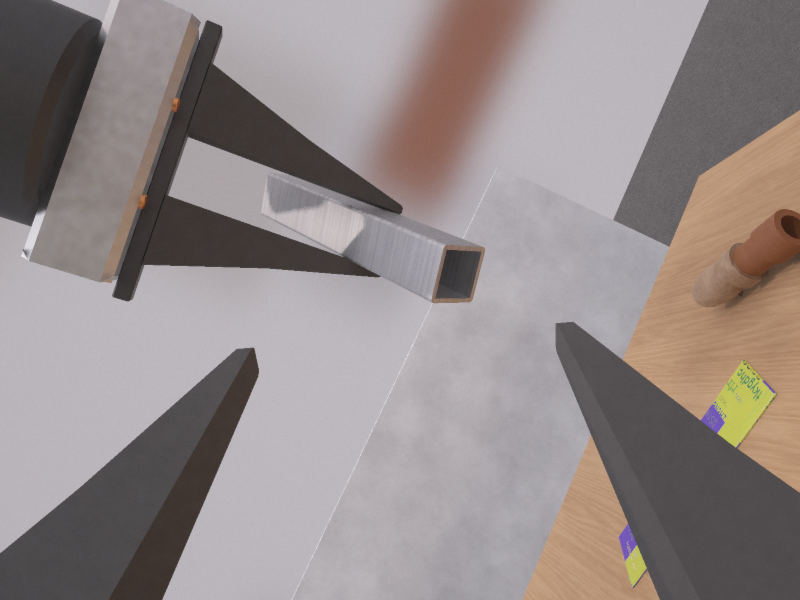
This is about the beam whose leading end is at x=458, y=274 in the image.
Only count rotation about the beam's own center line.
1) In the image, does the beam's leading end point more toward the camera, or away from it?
toward

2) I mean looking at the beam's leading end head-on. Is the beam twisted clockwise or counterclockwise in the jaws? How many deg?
counterclockwise, 16 degrees
